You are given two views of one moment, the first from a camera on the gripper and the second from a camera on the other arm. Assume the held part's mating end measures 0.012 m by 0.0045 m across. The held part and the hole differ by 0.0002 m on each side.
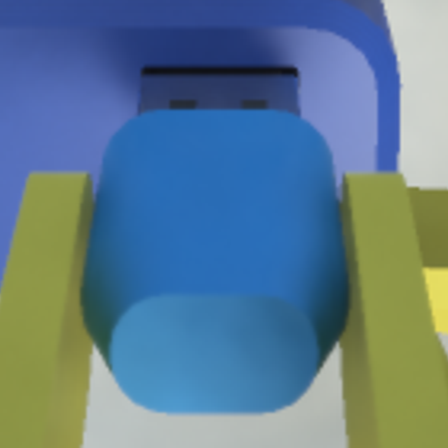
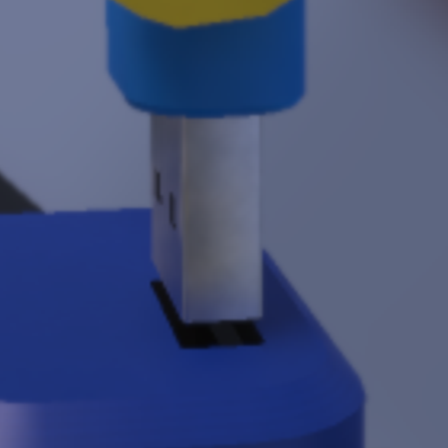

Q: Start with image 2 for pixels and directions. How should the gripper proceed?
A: It's lined up and straight, so slide it straight in.
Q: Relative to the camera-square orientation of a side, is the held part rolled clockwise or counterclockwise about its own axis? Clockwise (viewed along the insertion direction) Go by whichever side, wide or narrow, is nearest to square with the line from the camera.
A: counterclockwise
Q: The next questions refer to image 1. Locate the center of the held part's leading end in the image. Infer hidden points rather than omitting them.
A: (219, 102)
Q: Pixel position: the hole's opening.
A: (219, 95)
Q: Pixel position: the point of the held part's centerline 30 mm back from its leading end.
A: (215, 315)
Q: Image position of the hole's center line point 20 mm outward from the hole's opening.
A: (216, 222)
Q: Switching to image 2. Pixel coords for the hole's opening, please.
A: (204, 310)
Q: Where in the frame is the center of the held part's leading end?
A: (204, 290)
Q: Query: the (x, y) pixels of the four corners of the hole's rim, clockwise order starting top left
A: (148, 280), (224, 276), (266, 344), (181, 349)
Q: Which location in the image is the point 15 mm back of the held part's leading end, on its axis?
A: (202, 38)
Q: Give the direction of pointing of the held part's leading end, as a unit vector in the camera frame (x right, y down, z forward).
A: [0.01, 0.99, 0.14]
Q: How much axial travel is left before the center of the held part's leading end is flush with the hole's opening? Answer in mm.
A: 1.2 mm
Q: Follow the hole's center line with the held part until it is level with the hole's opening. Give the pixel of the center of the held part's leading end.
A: (204, 310)
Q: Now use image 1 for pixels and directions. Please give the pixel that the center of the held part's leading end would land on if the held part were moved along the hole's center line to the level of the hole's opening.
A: (219, 95)
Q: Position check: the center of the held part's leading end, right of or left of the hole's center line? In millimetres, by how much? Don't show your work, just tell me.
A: 0.0 mm
